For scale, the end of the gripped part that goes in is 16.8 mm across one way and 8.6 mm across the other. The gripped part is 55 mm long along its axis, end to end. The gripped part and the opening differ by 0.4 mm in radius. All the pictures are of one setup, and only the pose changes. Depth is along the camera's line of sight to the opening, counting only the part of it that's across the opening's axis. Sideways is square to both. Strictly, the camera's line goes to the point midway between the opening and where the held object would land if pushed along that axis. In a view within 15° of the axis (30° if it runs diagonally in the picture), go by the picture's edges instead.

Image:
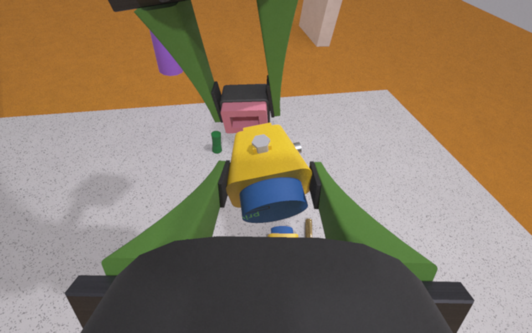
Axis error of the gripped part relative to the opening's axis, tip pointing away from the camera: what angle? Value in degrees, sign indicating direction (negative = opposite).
3.3

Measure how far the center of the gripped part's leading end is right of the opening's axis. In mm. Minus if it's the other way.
8

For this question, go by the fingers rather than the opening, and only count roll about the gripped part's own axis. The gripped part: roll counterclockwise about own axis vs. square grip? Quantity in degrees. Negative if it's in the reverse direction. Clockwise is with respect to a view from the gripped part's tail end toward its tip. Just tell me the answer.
6.0

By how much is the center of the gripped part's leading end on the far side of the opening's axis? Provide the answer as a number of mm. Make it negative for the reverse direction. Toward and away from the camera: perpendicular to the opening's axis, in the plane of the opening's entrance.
-1

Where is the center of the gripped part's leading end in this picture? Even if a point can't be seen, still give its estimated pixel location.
(257, 130)

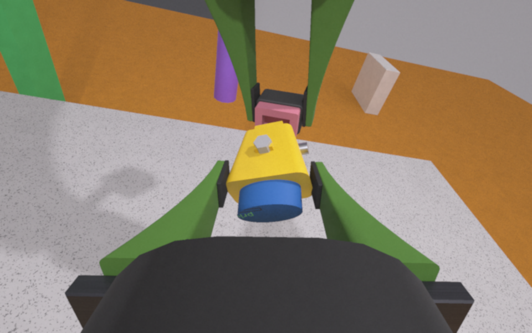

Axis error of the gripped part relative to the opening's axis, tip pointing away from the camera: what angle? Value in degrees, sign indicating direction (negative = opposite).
-6.2

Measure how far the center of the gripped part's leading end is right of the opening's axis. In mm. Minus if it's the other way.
-2

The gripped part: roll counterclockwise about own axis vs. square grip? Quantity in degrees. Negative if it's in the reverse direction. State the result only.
15.7

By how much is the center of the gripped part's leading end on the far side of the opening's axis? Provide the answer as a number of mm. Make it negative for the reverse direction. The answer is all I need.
-2

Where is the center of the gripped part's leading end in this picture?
(270, 128)

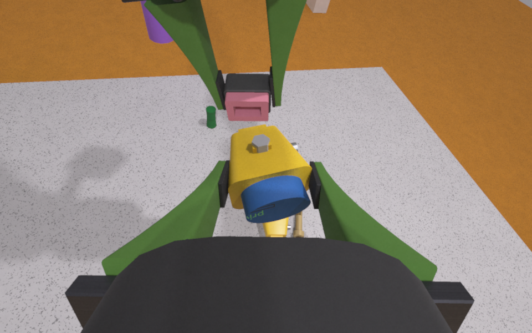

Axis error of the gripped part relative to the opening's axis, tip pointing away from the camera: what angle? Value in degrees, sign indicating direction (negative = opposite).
11.9

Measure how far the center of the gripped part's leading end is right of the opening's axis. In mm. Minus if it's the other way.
4

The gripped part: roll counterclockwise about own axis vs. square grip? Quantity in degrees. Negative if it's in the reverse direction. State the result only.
1.5

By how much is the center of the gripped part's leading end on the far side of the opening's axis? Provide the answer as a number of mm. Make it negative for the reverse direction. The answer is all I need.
-4

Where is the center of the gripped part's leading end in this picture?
(252, 131)

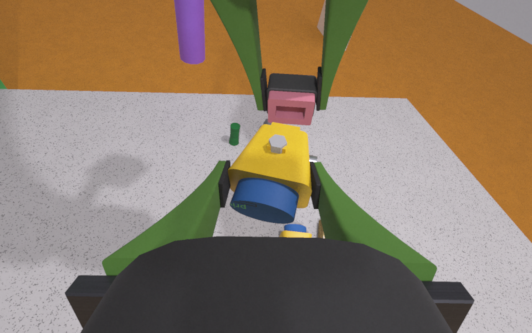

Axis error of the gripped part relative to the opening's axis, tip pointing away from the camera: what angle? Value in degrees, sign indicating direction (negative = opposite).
0.2

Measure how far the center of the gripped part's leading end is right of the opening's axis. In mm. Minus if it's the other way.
-2

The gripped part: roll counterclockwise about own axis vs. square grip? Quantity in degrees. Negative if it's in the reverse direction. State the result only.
0.0

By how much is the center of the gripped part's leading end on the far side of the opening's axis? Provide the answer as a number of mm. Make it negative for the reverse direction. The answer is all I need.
4

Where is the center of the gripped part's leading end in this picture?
(285, 129)

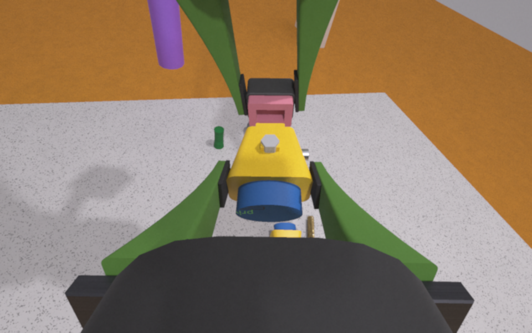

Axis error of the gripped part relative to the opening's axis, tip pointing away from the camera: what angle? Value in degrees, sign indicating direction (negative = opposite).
0.0

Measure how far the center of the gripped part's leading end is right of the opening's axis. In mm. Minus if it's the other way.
0

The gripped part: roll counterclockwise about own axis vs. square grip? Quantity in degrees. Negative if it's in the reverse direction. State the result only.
0.0

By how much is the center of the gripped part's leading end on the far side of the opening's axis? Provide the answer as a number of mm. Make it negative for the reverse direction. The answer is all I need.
0

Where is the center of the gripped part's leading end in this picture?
(270, 128)

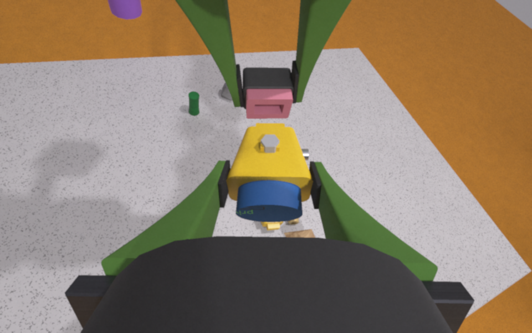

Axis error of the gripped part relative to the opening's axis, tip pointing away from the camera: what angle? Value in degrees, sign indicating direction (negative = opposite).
11.8

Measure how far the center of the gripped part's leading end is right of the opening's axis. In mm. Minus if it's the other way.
0

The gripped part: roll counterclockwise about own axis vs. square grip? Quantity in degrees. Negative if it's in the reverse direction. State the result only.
0.0

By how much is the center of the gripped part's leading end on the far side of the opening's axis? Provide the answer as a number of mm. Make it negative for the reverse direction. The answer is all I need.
2

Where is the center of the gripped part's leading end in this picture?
(270, 128)

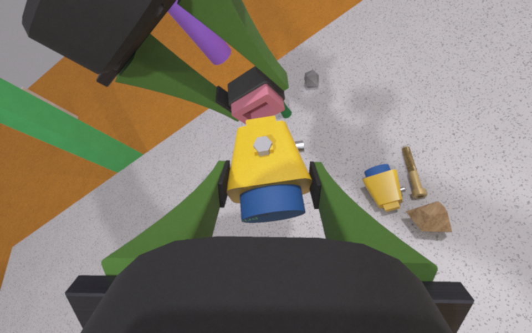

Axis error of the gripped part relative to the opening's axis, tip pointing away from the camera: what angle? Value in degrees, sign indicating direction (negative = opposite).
0.0

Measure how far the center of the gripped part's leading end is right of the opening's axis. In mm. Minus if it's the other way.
1

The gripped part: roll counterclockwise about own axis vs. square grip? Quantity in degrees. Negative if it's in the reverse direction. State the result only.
5.6

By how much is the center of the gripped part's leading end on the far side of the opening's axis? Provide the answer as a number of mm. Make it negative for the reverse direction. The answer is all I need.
-2

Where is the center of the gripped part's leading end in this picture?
(261, 121)
